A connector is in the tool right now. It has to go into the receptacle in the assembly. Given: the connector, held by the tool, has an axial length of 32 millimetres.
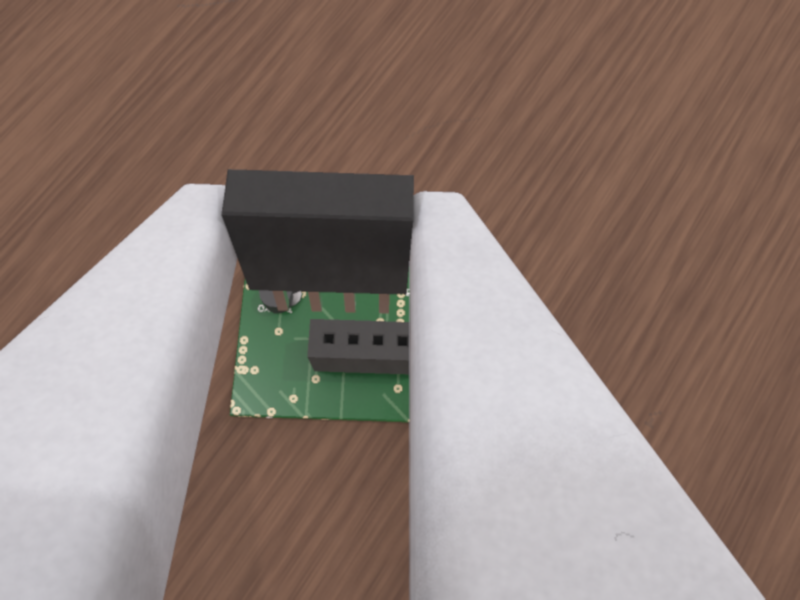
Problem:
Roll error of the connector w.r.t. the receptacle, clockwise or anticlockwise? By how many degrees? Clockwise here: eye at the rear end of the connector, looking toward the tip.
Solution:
Anticlockwise, 0.8°
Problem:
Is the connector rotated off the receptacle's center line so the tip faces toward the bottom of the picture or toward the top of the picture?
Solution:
Down
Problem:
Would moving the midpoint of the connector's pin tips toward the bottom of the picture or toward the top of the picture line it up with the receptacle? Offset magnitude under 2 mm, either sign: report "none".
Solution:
Up
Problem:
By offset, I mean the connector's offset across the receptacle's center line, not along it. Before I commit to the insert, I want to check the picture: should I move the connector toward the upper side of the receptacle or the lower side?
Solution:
Move it toward the upper side in the picture.
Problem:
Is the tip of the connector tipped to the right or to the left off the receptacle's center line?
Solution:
Left
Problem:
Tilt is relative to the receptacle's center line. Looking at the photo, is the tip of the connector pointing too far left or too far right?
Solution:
It's pointing too far left.
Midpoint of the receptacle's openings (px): [365, 339]
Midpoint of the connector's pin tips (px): [333, 307]
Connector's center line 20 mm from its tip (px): [325, 243]
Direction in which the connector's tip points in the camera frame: [-0.03, 0.41, 0.91]
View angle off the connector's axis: 23.9°
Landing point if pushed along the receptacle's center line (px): [350, 368]
